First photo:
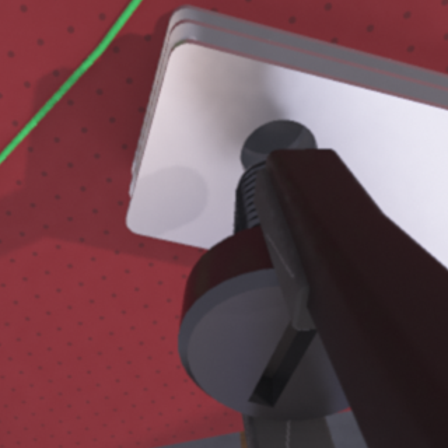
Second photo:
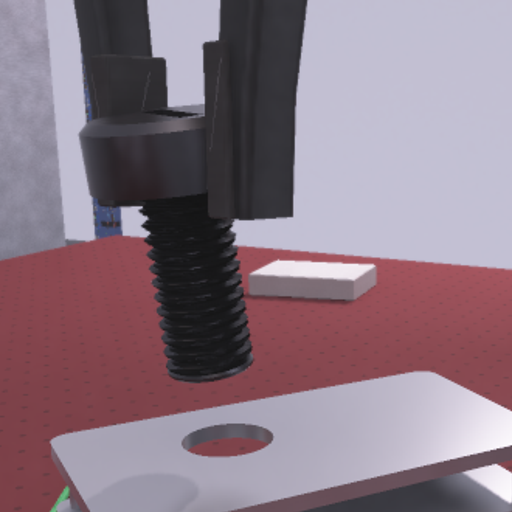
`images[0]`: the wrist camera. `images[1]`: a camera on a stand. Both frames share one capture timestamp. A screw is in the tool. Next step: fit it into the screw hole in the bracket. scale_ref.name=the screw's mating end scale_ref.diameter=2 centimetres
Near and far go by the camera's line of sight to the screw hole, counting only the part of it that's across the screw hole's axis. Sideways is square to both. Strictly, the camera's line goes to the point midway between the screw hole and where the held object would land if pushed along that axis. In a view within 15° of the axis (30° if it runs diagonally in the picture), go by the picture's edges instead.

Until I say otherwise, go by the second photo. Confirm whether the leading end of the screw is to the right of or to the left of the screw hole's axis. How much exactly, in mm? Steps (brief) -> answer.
Tip at (211, 367), screw hole at (227, 439)
Gap along the axis ≈ 18.3 mm
Pushed straight in, it lands at (215, 443)
Its miss has a component of 12.9 px left
Scale that way ≈ 4.41 px/mm
Offset = 12.9 / 4.41 = 2.9 mm
So: left, 2.9 mm
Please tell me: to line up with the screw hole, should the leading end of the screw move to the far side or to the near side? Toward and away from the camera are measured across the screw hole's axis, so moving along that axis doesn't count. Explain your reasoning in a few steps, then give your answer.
The second photo: tip at (211, 367), screw hole at (227, 439)
The first photo: tip at (274, 190), screw hole at (278, 155)
Let g be the gap along the axis, d the offset away from the second photo's camera, and s the offset to the right in the second photo
s ≈ -2.9 mm
In the second photo it looks 16.3 mm out along the axis: 0.93 g + 0.36 d = 16.3
In the first photo it looks -3.3 mm across the axis (right is positive): 0.81 d + 0.59 s = -3.3
Solving: g = 18.3 mm, d = -2.0 mm
So: far side
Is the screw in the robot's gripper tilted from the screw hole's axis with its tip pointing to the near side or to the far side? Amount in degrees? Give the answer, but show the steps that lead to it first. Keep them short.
If it were straight, the screw would be seen about 73° from end-on
It's seen about 71° from end-on
Its back end leans 73 - 71 = 2° to the near side, so its tip points to the far side
So: far side, 2°
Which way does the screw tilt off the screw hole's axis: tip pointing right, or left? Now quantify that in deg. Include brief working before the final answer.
Tip at (211, 367)
50 mm back along its center line: (176, 147)
If it were straight, that would be at (199, 144)
The difference has a component of 23.5 px left
At about 4.81 px/mm, that's 23.5 / 4.81 = 4.9 mm
Its back end leans asin(4.9 / 50) = 6° that way, so its tip points right
So: right, 6°
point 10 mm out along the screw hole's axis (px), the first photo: (284, 173)
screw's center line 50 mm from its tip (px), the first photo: (283, 331)
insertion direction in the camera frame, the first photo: [0.04, -0.63, 0.77]
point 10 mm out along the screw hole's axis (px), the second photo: (226, 398)
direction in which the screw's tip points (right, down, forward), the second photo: [0.09, 0.95, 0.28]
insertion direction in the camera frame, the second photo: [0.00, 0.97, 0.23]
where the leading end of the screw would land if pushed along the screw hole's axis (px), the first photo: (265, 155)
